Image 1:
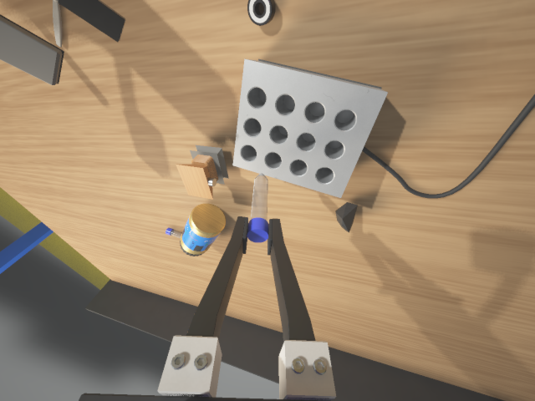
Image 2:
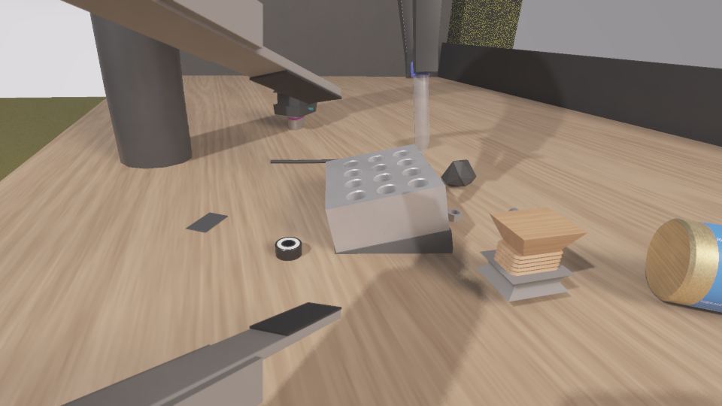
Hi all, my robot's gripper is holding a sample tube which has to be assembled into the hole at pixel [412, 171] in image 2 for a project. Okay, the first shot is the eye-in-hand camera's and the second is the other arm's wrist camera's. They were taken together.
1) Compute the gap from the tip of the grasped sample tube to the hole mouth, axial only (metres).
0.0142 m
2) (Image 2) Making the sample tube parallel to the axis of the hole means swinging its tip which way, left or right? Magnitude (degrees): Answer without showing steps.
right, 5°
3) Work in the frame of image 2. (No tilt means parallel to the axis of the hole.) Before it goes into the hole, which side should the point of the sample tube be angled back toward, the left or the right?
It should be angled back toward the right.
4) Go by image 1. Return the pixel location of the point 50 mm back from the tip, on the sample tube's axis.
(259, 216)
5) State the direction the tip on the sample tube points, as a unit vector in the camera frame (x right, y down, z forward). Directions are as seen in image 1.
[0.02, -0.67, 0.74]
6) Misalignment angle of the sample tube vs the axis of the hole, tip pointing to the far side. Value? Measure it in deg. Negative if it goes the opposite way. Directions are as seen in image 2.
-18
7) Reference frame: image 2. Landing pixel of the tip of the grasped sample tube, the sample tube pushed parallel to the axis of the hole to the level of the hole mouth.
(424, 171)
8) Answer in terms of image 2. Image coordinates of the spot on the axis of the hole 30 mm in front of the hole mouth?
(407, 135)
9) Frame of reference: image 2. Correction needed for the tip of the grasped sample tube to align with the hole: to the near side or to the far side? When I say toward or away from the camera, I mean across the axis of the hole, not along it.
far side
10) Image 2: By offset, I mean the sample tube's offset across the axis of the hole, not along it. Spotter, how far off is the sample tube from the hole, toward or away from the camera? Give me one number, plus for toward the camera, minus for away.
+3.3 mm
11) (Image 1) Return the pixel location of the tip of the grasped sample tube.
(261, 174)
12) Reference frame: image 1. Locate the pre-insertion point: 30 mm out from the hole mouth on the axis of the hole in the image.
(263, 173)
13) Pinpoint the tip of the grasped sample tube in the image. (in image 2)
(422, 154)
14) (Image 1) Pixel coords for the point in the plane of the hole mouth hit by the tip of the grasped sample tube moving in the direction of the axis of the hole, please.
(266, 168)
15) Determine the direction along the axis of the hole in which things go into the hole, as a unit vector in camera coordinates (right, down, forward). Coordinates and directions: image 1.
[0.27, -0.49, 0.83]
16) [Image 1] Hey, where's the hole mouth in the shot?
(273, 160)
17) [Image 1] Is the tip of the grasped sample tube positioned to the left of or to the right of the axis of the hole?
left
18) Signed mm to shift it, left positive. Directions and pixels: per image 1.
-6.5 mm
